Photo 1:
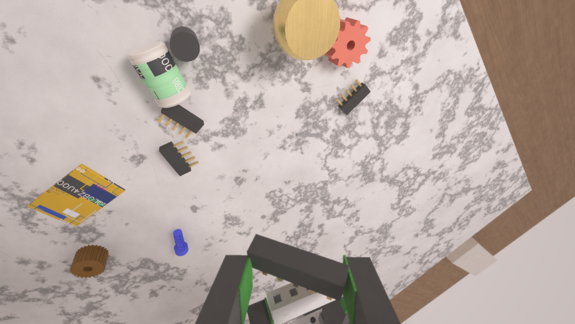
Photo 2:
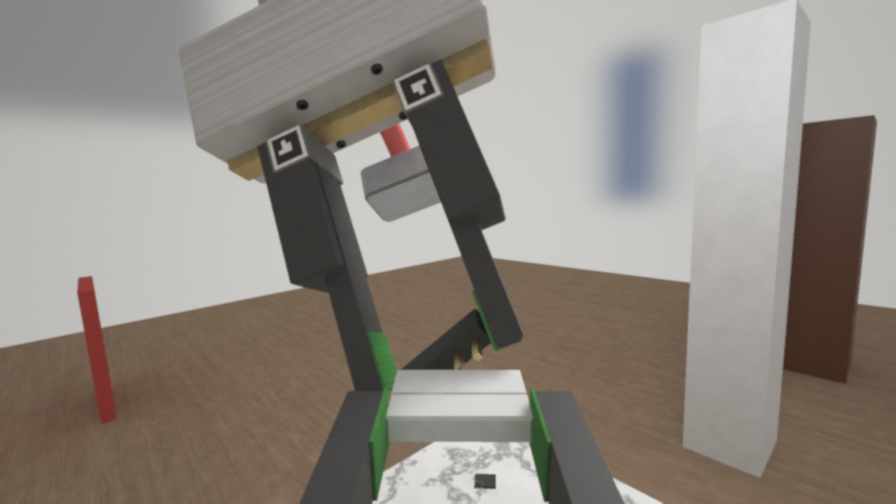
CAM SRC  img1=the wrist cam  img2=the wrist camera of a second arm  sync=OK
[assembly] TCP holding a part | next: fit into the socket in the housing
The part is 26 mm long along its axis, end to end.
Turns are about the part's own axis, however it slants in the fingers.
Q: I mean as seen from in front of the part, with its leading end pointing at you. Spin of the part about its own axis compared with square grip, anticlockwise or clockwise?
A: Anticlockwise
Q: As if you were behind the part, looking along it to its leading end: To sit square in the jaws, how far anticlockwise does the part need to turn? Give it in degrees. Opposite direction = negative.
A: 19.2
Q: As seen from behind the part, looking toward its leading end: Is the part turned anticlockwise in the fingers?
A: No
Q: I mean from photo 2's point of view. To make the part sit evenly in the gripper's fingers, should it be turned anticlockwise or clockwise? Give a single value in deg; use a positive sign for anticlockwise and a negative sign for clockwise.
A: -19.2
